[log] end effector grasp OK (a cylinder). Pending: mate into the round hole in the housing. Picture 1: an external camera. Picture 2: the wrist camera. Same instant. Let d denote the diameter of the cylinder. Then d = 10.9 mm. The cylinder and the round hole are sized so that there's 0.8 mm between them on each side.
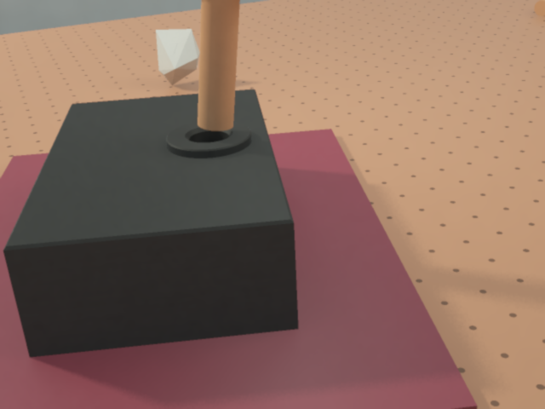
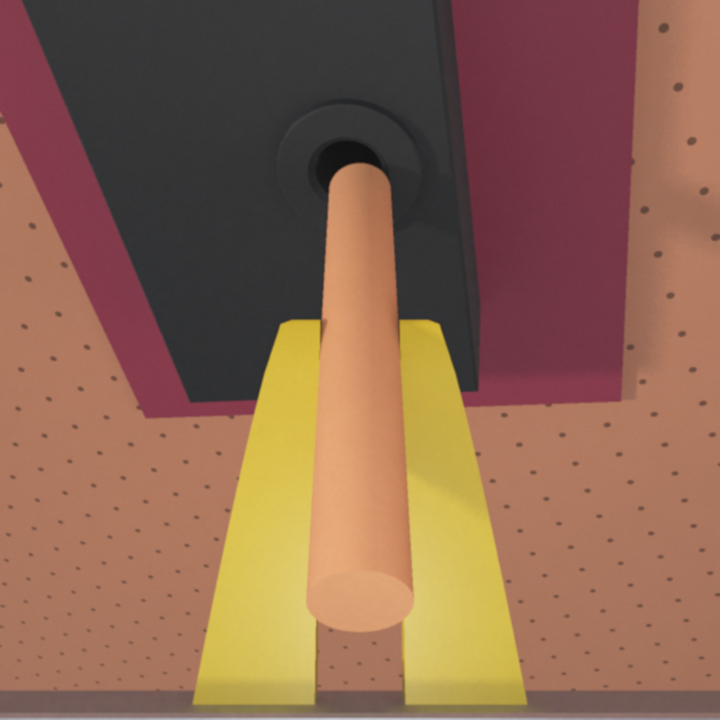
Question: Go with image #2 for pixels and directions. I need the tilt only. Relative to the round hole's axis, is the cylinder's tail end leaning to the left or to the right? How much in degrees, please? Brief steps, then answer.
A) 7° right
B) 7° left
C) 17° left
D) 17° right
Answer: Leading end at [360, 191]
50 mm back along its center line: [360, 378]
If it were straight, that would be at [313, 380]
The difference has a component of 44.4 px to the right
At about 7.54 px/mm, that's 44.4 / 7.54 = 5.9 mm
Its tail end leans asin(5.9 / 50) = 7° that way, so its leading end points to the left
So: A
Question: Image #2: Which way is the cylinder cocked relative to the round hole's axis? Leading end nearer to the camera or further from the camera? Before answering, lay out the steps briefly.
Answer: Leading end at [360, 191]
50 mm back along its center line: [360, 378]
If it were straight, that would be at [313, 380]
The difference has a component of 11.4 px nearer to the camera
At about 5.48 px/mm, that's 11.4 / 5.48 = 2.1 mm
Its tail end leans asin(2.1 / 50) = 2° that way, so its leading end points further from the camera
So: further
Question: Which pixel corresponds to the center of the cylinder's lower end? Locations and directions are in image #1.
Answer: [215, 124]
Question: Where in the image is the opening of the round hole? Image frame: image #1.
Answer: [208, 134]
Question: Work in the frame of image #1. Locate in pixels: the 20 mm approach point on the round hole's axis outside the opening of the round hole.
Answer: [202, 70]
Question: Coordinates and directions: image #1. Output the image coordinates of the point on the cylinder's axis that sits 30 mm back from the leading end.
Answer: [219, 26]
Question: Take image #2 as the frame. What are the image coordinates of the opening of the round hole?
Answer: [348, 175]
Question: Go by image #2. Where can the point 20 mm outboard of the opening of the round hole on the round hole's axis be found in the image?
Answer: [331, 235]
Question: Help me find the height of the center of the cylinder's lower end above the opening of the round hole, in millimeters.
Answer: 3.4 mm
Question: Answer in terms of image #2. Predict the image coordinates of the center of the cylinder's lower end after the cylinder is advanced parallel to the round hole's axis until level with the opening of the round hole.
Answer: [362, 181]
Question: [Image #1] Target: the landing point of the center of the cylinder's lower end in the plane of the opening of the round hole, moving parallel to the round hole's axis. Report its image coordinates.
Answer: [216, 135]
